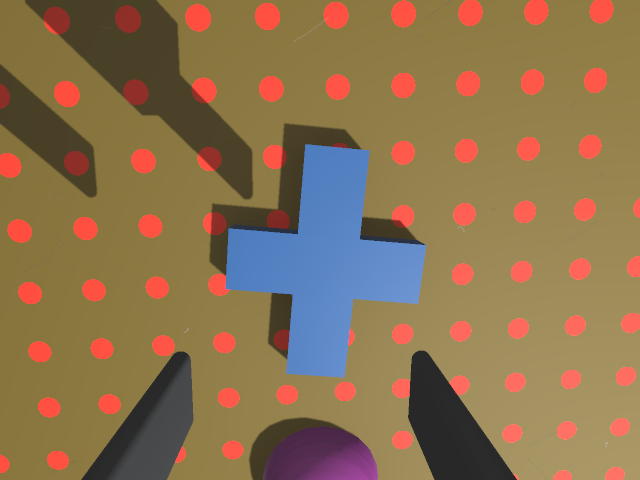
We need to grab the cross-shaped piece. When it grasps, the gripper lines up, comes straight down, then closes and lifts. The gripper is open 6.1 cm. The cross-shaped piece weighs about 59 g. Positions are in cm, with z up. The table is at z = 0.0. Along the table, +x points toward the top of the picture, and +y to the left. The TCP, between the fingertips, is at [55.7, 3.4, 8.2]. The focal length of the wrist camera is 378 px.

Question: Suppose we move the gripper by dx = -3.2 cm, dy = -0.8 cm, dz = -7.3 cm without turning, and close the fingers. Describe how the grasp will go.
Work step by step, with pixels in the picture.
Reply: Open fingertips: [256, 366] and [381, 365]
Their height above the table: 0.9 cm
Way in: clear.
The fingers overlap it by 0.5 cm from their tips.
Width at the pads: 2.8 cm
Once gripped, the pads press on it head-on.
Weight: about 59 g
Center of mass: [325, 263], 4.8 cm horizontally from the middle of where it's gripped
The pads can hold that.
Answer: It's held firmly, and lifts cleanly.

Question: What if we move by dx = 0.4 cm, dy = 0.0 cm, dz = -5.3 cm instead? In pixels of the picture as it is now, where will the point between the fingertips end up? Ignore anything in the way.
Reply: [302, 308]
